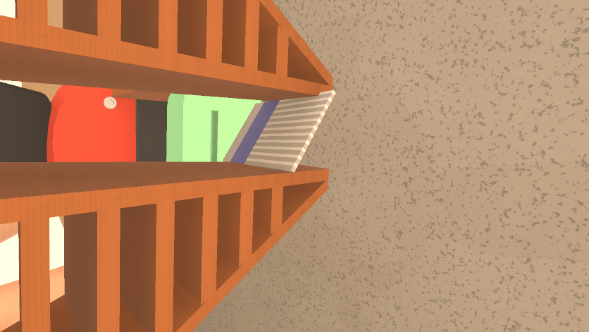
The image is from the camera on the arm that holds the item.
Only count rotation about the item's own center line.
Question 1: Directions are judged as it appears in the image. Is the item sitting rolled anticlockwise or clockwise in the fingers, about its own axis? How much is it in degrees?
31 degrees clockwise

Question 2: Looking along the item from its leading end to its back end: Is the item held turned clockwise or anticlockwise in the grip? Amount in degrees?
31 degrees anticlockwise
